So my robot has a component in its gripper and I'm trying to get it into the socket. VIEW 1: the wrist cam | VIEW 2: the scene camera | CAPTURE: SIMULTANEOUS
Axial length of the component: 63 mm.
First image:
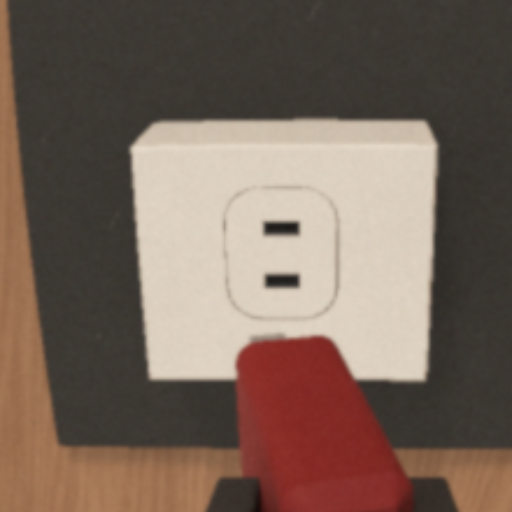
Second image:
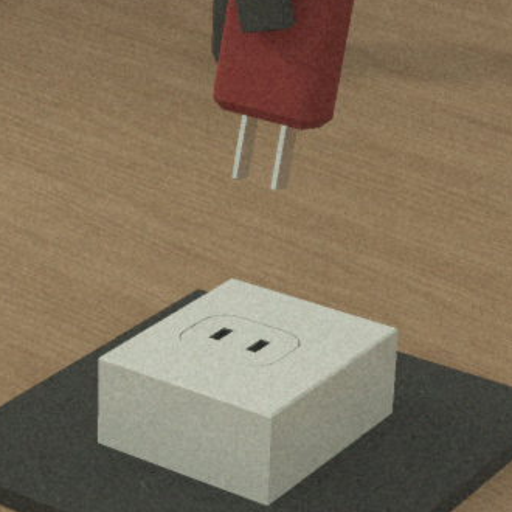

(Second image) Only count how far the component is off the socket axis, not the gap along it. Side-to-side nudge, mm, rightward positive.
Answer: -3.7 mm

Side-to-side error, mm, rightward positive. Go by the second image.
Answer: 3.7 mm

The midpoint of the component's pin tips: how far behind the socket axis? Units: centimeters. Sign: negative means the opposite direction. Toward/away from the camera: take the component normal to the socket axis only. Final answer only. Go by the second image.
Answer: -0.23

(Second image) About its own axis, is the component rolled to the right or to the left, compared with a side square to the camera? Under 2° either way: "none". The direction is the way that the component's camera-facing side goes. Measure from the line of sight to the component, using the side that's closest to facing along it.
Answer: left

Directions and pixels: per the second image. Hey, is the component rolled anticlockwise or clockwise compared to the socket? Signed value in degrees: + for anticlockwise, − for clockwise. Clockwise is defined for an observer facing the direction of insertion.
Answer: 0

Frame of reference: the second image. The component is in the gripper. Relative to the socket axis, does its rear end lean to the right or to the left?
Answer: right

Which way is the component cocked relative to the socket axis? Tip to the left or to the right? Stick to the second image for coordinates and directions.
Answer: left

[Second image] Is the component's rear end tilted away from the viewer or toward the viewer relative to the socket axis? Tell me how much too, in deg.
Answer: away, 11°

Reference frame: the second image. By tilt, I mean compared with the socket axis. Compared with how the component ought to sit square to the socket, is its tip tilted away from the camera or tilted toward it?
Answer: Toward it
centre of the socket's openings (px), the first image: (281, 255)
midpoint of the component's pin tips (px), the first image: (267, 369)
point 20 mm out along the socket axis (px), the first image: (276, 286)
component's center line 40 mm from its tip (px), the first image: (313, 492)
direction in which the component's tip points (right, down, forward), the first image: [-0.23, -0.45, 0.87]
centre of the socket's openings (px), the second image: (239, 339)
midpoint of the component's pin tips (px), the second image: (259, 183)
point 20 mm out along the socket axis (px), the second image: (242, 276)
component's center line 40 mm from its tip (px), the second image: (283, 41)
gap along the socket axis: 4.95 cm
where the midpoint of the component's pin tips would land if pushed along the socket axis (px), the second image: (252, 343)
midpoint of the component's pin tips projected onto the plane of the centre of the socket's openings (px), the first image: (282, 272)
